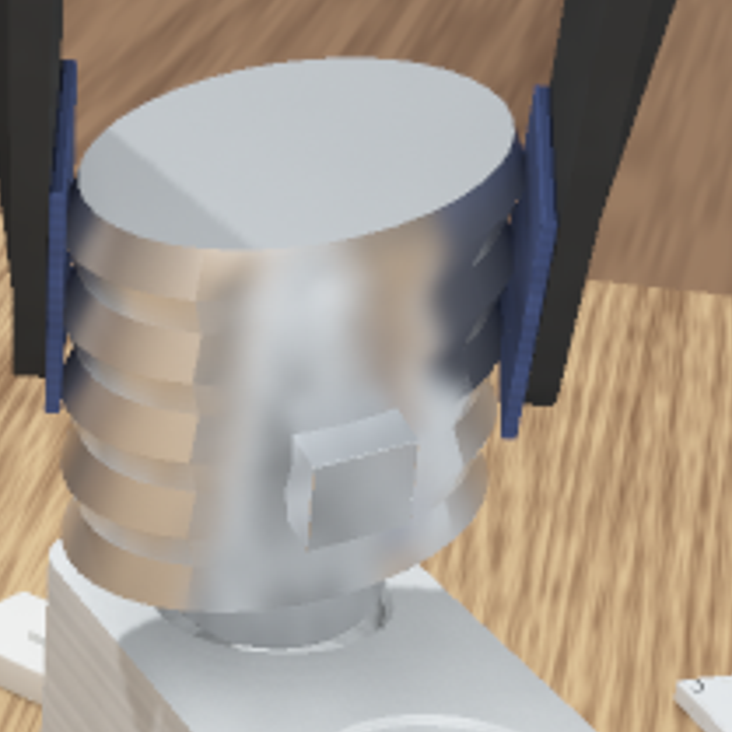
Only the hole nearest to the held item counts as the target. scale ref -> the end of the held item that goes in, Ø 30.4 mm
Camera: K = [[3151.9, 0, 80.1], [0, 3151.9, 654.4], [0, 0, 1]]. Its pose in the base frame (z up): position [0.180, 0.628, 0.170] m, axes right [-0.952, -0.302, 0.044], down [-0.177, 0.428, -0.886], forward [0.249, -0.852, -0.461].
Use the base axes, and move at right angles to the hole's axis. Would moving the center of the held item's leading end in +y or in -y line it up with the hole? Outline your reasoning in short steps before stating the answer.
Move right ≈ 0.1 mm, along [-0.98, -0.22, 0.00]
Move away from the camera ≈ 4.1 mm, along [0.22, -0.98, 0.00]
y: 0.1 × -0.22 + 4.1 × -0.98 = -4.0 mm
=> -y
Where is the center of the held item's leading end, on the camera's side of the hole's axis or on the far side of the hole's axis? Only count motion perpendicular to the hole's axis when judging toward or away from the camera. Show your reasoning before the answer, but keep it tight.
Tip at [272, 570], hole at [270, 596]
Gap along the axis ≈ 5.8 mm
Pushed straight in, it lands at [269, 610]
Its miss has a component of 13.7 px towards the camera
Scale that way ≈ 3.35 px/mm
Offset = 13.7 / 3.35 = 4.1 mm
=> camera's side
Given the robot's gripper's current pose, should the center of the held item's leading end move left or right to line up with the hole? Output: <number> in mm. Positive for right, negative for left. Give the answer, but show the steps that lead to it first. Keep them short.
Tip at [272, 570], hole at [270, 596]
Gap along the axis ≈ 5.8 mm
Pushed straight in, it lands at [269, 610]
Its miss has a component of 0.7 px left
Scale that way ≈ 7.57 px/mm
Offset = 0.7 / 7.57 = 0.1 mm
=> 0.1
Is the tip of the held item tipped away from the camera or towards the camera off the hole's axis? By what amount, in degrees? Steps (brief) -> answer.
If it were straight, the held item would be seen about 64° from end-on
It's seen about 46° from end-on
Its rear end leans 64 - 46 = 18° towards the camera, so its tip points away from the camera
=> 18° away
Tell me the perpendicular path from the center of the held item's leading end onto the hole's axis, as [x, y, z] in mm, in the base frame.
[0.8, -4.0, 0.0]
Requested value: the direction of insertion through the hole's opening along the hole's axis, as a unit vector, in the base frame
[0.00, 0.00, -1.00]
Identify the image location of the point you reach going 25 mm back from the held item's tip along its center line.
[281, 427]
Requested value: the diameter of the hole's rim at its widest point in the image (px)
230
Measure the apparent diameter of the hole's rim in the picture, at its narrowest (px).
101
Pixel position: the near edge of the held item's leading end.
[266, 648]
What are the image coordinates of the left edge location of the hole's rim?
[156, 587]
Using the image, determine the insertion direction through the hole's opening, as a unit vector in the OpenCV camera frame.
[-0.04, 0.89, 0.46]
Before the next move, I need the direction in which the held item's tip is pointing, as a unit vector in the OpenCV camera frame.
[0.00, 0.70, 0.71]
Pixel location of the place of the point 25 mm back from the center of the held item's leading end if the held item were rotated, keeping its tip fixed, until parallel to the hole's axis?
[286, 394]
